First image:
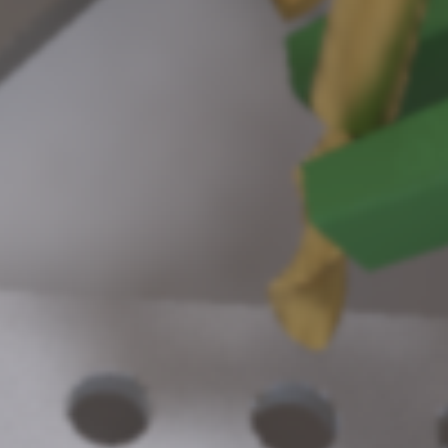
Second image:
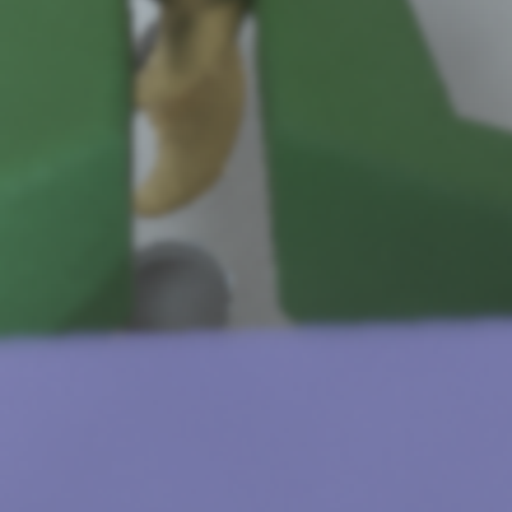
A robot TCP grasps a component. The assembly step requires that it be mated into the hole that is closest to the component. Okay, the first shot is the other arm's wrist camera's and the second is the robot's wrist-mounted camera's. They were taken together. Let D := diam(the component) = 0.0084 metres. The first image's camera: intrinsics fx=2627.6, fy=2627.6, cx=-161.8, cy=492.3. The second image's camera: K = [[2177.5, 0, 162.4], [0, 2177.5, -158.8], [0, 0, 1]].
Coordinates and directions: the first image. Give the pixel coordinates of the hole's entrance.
(295, 420)
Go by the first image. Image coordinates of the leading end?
(299, 322)
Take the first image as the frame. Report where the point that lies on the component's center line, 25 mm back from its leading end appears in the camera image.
(333, 185)
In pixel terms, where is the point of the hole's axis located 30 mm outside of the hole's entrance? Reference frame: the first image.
(335, 283)
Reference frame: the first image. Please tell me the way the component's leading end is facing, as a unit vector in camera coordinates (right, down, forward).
[0.01, 0.49, 0.87]
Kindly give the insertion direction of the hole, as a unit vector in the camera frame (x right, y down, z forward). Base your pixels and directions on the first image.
[0.01, 0.46, 0.89]
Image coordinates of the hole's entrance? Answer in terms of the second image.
(171, 297)
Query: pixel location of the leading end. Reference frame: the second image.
(179, 182)
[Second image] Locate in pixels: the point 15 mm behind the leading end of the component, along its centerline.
(183, 104)
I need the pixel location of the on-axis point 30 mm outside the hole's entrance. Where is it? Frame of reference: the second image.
(160, 163)
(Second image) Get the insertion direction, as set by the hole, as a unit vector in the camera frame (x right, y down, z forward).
[0.03, 0.49, 0.87]
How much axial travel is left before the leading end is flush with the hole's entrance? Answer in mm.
20.0 mm
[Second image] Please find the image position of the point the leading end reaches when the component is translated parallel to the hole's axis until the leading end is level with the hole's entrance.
(185, 269)
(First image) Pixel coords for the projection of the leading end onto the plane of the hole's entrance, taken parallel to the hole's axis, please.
(274, 412)
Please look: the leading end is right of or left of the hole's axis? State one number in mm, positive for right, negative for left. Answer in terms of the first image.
-2.5
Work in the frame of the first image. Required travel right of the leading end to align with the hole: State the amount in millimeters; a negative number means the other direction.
+2.5
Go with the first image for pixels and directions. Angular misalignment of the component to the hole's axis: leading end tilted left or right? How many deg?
1° right
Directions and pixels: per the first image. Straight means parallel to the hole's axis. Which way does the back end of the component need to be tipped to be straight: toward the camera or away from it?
The back end needs to be tipped toward the camera.
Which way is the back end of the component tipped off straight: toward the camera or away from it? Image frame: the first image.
The back end is tipped away from the camera.
